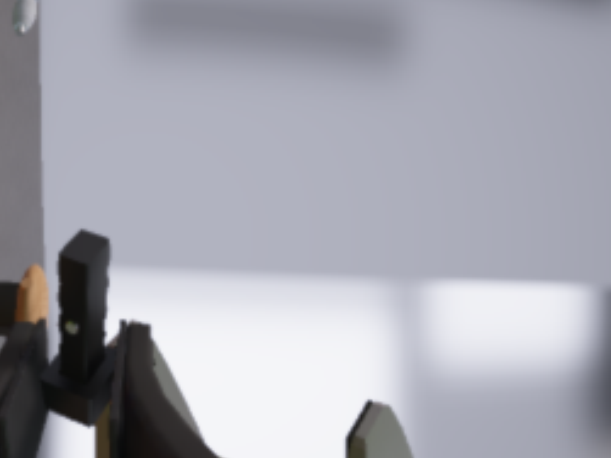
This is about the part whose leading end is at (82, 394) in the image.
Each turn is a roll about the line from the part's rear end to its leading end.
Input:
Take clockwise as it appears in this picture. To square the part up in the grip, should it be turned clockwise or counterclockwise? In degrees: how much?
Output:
24° counterclockwise
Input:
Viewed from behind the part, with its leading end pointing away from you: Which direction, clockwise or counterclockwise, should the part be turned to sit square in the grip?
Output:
counterclockwise
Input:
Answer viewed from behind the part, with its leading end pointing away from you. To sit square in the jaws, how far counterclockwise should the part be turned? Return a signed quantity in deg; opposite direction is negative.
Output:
24
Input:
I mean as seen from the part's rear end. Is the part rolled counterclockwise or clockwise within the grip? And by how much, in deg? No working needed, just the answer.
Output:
24° clockwise
